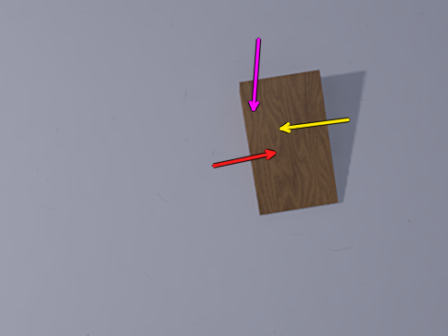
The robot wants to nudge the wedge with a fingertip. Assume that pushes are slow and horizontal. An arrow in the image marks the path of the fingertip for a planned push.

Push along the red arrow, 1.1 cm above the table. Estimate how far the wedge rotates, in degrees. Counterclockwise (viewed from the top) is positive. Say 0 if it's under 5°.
11
